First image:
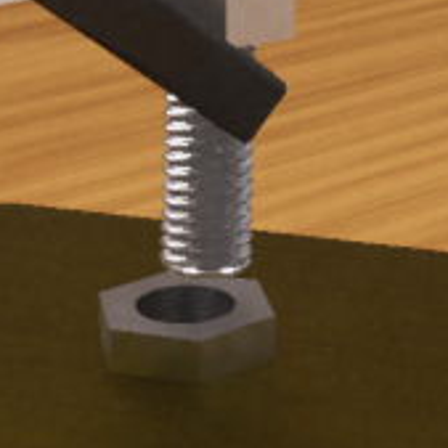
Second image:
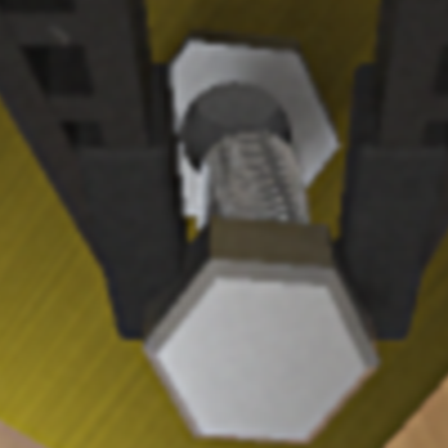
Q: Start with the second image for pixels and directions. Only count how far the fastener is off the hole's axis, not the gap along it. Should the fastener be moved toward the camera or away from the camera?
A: toward the camera
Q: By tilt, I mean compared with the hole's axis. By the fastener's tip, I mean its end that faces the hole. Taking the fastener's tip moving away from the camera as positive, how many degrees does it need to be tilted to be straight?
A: 3°
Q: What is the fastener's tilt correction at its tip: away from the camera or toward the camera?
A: The tip needs 3° away from the camera.
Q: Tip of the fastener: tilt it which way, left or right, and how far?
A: 2° to the right
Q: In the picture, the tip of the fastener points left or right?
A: left
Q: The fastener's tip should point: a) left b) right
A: b
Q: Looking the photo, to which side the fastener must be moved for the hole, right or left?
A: Left
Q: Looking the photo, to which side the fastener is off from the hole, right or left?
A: Right
